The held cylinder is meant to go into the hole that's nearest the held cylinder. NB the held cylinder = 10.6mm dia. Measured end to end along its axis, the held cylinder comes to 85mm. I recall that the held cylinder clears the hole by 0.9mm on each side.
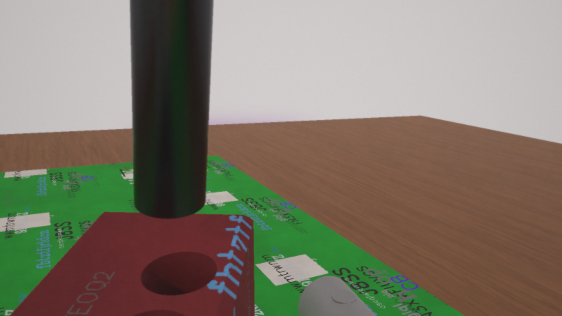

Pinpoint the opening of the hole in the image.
(179, 271)

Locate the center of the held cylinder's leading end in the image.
(170, 200)

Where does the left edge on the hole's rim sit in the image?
(140, 277)

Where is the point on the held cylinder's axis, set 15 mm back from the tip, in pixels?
(171, 107)

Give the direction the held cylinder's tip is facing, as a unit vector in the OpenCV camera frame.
[-0.10, 0.93, 0.34]

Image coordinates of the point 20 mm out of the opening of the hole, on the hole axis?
(171, 159)

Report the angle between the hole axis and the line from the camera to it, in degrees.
57°

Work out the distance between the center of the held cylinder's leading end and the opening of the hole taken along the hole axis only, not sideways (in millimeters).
14 mm

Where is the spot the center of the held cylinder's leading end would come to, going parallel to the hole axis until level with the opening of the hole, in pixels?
(176, 280)

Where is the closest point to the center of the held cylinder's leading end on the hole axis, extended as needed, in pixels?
(174, 193)

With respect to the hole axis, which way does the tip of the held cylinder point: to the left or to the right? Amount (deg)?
Left, 4°

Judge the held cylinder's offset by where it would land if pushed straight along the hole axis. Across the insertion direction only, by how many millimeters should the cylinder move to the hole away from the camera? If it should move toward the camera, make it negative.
+2 mm

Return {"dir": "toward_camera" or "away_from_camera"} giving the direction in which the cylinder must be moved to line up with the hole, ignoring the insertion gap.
{"dir": "away_from_camera"}

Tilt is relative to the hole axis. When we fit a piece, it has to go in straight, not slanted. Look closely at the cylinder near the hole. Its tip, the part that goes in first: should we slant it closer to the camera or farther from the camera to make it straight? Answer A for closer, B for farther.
A
